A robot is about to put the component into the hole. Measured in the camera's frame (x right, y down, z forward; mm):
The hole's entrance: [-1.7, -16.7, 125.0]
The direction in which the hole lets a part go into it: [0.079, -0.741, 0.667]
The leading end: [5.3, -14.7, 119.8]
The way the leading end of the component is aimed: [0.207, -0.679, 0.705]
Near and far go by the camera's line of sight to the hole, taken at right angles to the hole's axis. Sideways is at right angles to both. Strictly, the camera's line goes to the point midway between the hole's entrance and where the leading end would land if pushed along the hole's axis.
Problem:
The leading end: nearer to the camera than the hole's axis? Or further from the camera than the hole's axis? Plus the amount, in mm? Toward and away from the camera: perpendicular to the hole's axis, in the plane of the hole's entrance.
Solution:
3.0 mm nearer

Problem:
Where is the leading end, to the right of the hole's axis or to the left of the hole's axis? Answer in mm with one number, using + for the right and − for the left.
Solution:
7.2

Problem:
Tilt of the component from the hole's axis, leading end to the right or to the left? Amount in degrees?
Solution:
8° right

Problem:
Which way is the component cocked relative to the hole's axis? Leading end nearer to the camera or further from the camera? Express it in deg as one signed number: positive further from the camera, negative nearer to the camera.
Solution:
3
